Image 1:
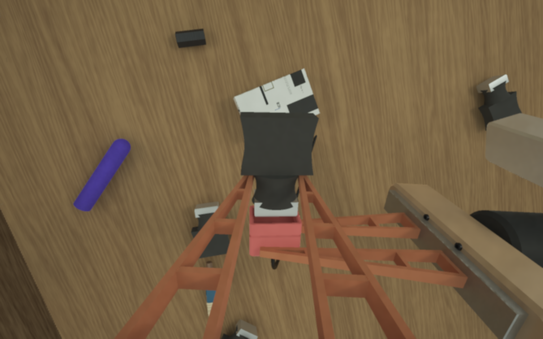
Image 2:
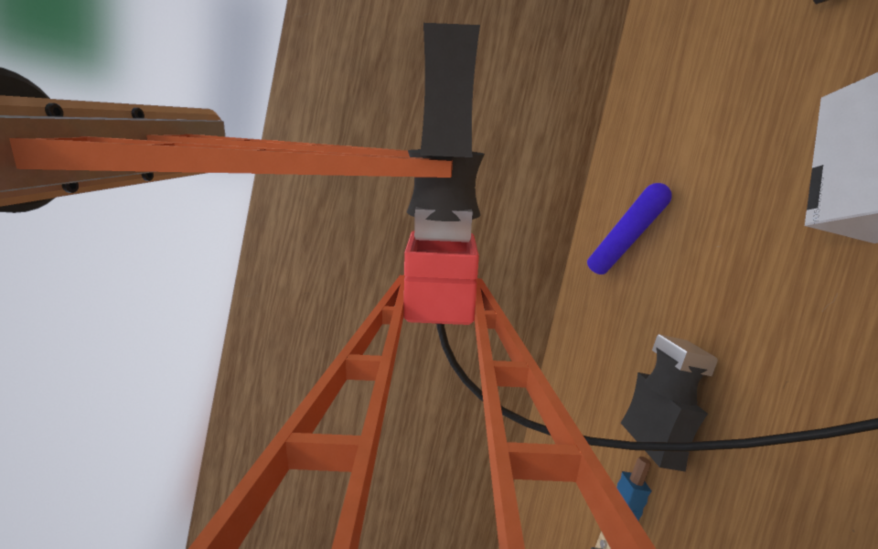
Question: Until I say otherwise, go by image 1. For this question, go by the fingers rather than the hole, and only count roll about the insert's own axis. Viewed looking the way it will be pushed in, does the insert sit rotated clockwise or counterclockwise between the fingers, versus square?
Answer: counterclockwise

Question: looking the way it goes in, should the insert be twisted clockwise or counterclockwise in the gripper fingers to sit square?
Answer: clockwise

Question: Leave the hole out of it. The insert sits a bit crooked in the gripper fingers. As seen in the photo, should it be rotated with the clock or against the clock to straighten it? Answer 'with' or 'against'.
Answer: with
